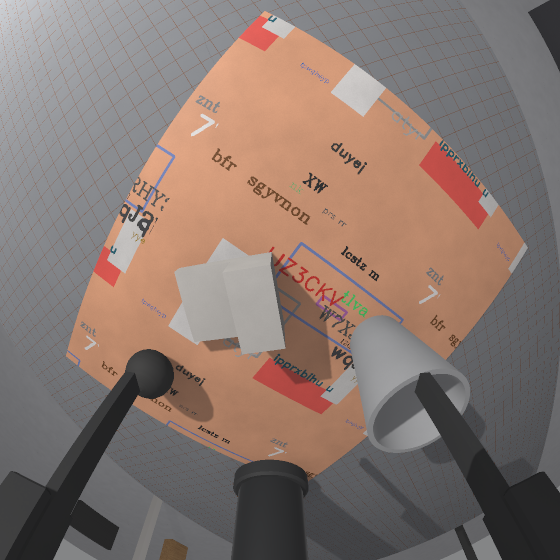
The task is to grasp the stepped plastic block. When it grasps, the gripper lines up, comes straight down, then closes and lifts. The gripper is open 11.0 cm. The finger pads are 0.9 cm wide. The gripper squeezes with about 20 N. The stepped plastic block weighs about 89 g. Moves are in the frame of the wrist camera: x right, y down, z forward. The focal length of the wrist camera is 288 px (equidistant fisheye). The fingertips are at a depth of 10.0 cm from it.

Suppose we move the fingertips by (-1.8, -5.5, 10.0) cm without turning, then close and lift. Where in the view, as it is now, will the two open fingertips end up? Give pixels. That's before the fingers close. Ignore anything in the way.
(178, 259) and (331, 259)

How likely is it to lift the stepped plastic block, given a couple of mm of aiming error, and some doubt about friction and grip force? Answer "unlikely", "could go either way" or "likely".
could go either way
